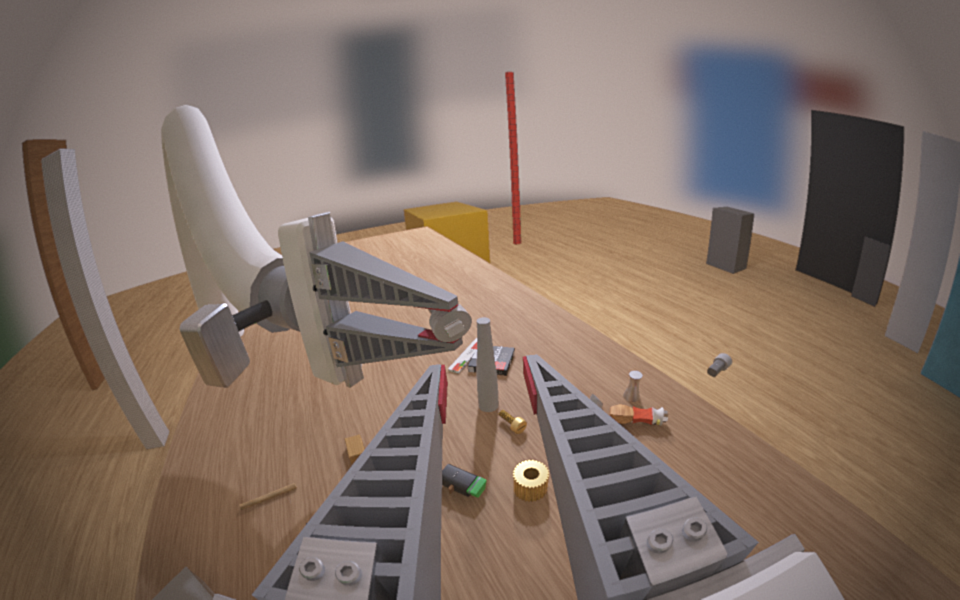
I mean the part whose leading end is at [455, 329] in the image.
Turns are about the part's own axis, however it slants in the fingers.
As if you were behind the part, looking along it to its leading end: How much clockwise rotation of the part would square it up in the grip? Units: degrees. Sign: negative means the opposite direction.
-19

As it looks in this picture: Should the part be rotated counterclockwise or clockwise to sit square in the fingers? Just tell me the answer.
clockwise

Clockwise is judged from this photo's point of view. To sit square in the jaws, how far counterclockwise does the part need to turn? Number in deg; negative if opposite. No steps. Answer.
-19

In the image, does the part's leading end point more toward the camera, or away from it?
toward
